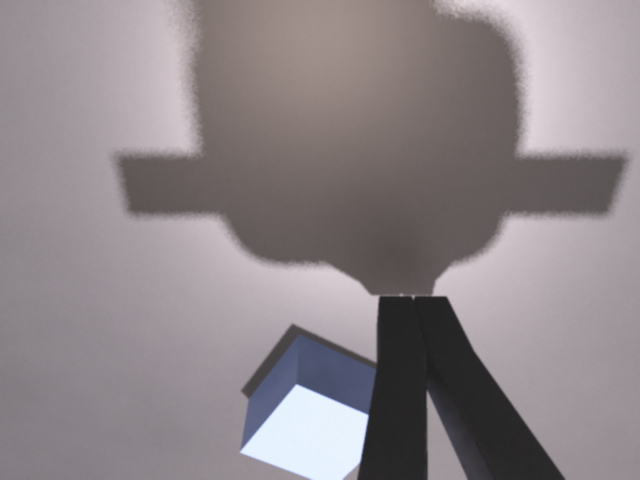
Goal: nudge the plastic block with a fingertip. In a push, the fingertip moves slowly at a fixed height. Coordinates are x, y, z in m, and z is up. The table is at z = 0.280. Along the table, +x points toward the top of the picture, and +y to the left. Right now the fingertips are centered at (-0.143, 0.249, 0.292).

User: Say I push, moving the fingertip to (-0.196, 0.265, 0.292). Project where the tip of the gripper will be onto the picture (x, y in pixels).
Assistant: (349, 432)

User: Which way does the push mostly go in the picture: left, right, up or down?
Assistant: down

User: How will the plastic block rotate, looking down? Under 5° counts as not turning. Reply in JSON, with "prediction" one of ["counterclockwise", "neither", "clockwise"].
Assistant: {"prediction": "clockwise"}

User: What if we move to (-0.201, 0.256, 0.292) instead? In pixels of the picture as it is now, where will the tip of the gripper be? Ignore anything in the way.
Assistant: (375, 442)
